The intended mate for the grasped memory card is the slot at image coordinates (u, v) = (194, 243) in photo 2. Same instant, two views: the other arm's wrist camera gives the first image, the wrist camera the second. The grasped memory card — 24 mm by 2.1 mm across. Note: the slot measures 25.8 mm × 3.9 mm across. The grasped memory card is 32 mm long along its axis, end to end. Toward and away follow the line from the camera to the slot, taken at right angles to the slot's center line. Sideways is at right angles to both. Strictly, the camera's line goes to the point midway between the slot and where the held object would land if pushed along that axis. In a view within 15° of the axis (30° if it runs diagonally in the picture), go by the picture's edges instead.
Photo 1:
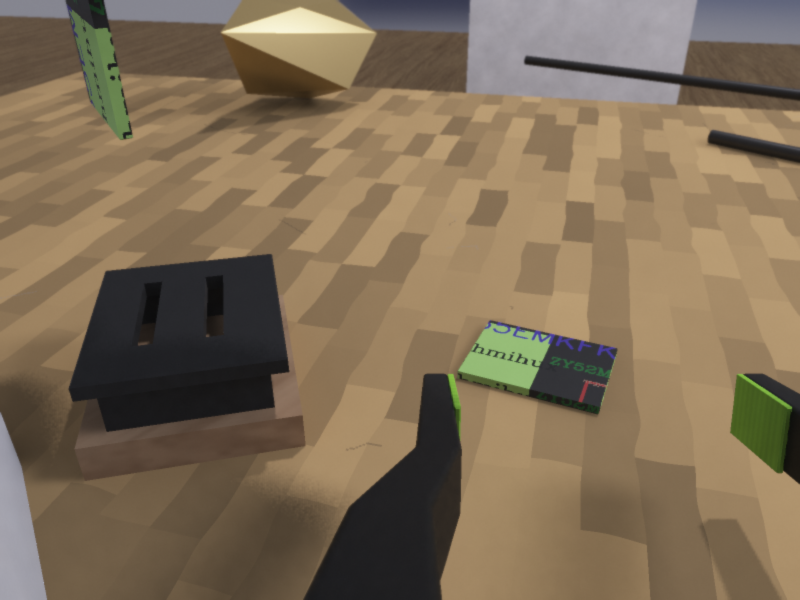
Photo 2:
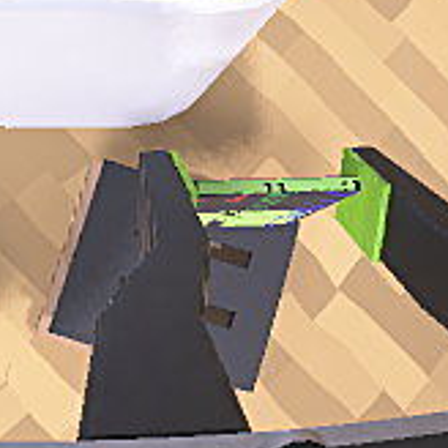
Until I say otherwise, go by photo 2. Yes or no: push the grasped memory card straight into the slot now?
No. Swing the grasped memory card's back end 2° to the right, pivoting on its leading end. Twist it 19° clockwise, as seen from its back end. Shift the grasped memory card 5.6 mm to the right. Then guide it straight in.
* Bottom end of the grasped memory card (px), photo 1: (110, 119)
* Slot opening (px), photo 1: (148, 311)
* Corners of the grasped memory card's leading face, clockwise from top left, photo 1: (90, 102), (102, 101), (133, 138), (119, 140)
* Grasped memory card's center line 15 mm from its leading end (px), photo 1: (89, 27)
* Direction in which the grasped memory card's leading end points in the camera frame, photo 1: [0.00, 0.84, 0.54]
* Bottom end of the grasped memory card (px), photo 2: (220, 220)
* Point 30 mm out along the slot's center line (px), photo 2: (234, 227)
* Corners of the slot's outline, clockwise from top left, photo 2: (140, 216), (252, 252), (247, 269), (134, 233)
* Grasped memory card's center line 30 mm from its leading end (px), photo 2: (271, 188)
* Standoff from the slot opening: 41.4 mm
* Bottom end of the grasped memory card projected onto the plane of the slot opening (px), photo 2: (168, 244)
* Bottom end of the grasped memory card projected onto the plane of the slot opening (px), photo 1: (155, 323)
